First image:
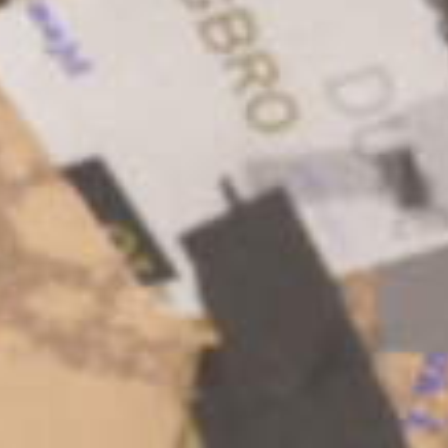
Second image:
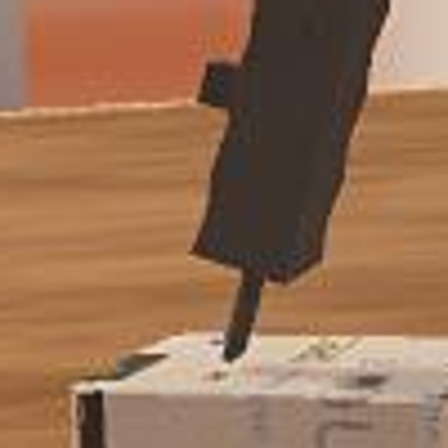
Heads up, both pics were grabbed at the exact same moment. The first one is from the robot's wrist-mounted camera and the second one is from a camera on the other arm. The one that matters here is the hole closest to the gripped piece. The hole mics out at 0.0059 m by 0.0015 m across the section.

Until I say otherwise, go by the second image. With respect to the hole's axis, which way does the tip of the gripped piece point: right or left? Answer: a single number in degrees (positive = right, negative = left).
-16

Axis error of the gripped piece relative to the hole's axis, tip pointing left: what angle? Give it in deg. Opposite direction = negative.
16

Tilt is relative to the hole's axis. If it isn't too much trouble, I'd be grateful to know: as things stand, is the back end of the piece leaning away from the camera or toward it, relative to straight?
Toward

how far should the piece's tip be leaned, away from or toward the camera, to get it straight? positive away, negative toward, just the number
-10°

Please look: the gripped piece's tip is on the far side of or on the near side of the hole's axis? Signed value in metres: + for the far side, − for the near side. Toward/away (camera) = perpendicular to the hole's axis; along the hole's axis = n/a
0.0039

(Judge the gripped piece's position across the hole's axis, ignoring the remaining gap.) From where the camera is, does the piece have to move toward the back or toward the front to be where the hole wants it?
front

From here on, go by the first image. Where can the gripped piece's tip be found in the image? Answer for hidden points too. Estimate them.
(233, 196)

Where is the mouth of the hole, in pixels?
(250, 225)

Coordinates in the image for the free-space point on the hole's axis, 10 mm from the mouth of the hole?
(240, 291)

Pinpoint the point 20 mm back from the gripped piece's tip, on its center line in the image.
(285, 322)

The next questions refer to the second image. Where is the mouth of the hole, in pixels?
(215, 376)

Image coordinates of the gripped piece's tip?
(232, 355)

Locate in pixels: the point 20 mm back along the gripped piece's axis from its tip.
(277, 182)

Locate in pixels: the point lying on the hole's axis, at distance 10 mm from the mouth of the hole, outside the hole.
(210, 283)

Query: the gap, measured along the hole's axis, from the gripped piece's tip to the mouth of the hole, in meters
0.0014

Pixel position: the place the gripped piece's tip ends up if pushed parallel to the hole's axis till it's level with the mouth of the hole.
(233, 368)

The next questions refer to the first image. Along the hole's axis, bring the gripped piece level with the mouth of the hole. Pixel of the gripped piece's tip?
(234, 187)

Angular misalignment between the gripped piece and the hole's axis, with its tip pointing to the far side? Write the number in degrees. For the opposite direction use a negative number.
8

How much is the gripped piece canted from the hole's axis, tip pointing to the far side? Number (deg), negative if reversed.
8
